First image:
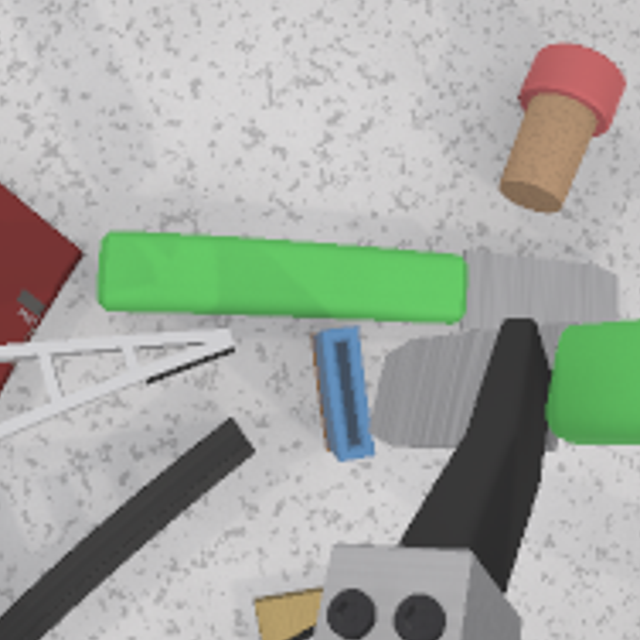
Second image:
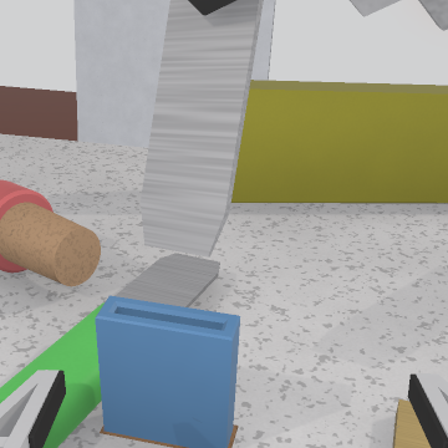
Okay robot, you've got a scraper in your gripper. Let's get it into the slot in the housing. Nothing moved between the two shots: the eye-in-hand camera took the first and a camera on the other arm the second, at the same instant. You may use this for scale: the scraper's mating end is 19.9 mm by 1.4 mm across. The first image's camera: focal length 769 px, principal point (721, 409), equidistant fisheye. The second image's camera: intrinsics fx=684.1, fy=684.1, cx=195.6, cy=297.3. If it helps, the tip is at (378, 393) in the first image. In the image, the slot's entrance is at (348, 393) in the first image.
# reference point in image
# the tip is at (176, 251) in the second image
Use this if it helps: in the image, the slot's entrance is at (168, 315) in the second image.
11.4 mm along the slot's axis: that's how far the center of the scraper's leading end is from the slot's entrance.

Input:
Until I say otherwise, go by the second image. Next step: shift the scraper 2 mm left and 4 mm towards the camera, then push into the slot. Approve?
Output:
Not yet. Tilt the scraper's tail end 9 deg left and 28 deg towards the camera, pivoting on its tip. Roll it 26 deg counterclockwise, as seen from its tail end. Then make that move, and guide it straight in.
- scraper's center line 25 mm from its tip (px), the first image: (467, 389)
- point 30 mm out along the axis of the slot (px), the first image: (364, 398)
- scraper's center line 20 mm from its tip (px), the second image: (193, 142)
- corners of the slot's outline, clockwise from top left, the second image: (117, 303), (224, 320), (221, 328), (113, 310)
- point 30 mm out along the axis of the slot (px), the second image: (167, 166)
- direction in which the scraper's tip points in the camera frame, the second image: [-0.16, 0.98, 0.10]
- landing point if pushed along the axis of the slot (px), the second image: (176, 302)
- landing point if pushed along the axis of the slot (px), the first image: (370, 391)
